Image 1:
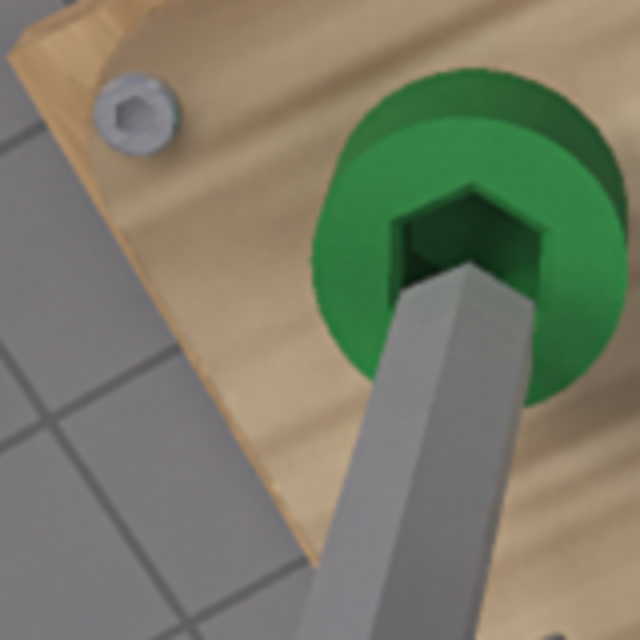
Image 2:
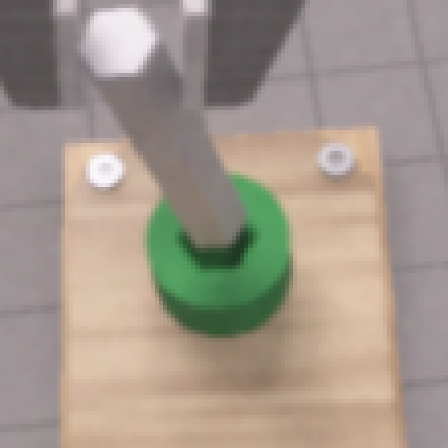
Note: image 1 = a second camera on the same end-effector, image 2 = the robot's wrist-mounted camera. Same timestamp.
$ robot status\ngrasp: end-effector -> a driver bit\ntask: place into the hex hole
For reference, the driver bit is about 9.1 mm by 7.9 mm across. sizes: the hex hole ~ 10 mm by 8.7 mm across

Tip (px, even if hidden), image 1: (468, 326)
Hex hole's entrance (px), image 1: (470, 270)
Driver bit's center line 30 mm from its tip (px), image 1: (400, 592)
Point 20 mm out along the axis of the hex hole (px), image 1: (452, 382)
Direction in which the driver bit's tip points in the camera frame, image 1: [-0.01, -0.51, 0.86]
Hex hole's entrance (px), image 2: (217, 238)
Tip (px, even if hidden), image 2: (214, 218)
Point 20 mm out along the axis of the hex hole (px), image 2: (209, 176)
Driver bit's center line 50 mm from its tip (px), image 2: (130, 69)
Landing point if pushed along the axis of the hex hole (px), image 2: (217, 243)
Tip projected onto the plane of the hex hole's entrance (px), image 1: (475, 281)

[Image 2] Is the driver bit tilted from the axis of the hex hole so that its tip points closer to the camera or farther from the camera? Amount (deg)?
Farther, 4°

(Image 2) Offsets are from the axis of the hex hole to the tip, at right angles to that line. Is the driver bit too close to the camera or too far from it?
Too close

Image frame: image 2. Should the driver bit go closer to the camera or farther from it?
Farther

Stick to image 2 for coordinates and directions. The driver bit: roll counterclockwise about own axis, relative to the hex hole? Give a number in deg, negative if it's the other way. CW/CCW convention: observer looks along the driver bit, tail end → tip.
0

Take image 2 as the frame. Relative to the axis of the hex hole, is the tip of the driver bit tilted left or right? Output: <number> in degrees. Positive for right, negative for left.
7

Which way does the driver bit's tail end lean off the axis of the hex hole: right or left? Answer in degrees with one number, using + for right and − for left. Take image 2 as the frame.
-7
